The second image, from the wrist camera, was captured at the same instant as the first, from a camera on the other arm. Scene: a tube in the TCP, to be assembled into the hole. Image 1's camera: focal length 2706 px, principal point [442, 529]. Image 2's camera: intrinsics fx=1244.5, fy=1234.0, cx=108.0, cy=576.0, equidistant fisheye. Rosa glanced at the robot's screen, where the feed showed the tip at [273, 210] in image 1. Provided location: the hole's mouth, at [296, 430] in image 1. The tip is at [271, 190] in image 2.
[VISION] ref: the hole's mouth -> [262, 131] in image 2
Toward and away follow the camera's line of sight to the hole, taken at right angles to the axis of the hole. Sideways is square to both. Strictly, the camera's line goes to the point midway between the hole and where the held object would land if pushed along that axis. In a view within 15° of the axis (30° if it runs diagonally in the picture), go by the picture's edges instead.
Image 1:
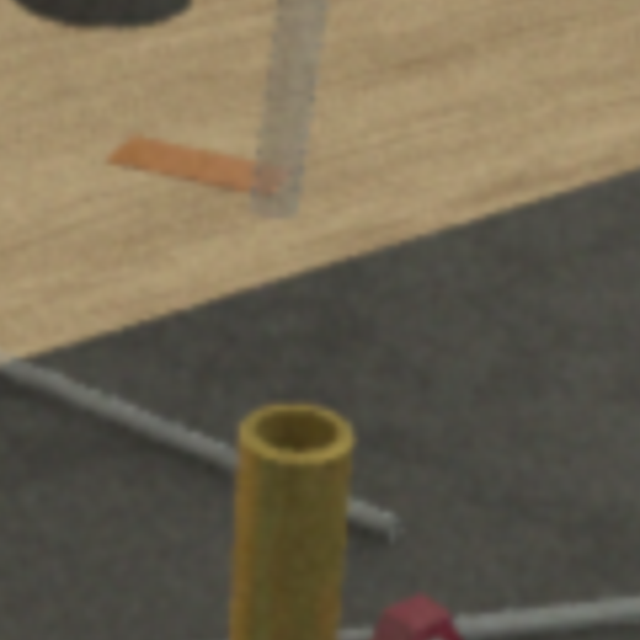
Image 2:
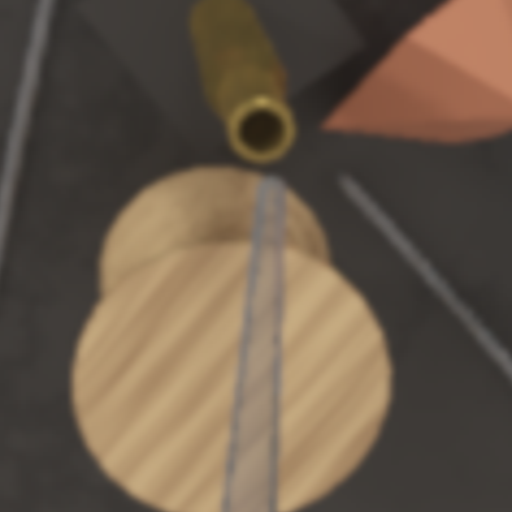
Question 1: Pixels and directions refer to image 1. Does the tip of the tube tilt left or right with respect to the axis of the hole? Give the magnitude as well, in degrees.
Left, 5°
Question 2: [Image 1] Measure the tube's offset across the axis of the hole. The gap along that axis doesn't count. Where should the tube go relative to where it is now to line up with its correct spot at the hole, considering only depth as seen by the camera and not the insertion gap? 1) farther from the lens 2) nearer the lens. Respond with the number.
2
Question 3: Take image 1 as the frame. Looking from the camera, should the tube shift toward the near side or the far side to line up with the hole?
Near side
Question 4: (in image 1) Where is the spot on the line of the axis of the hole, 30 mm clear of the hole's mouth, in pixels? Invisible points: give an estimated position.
[312, 170]
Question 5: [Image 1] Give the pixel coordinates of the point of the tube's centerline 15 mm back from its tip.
[293, 69]
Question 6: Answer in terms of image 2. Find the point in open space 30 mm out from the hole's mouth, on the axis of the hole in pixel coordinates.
[278, 177]
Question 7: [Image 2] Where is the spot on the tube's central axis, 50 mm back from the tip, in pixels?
[265, 286]
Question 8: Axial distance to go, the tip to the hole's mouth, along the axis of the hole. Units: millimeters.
24 mm
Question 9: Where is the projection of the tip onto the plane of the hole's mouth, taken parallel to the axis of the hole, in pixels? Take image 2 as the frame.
[258, 152]
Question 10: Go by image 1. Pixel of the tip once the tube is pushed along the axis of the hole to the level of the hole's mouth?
[261, 419]
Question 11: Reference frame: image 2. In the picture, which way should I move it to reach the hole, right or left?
right
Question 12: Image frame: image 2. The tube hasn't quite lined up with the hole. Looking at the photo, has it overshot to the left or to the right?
It has overshot to the left.
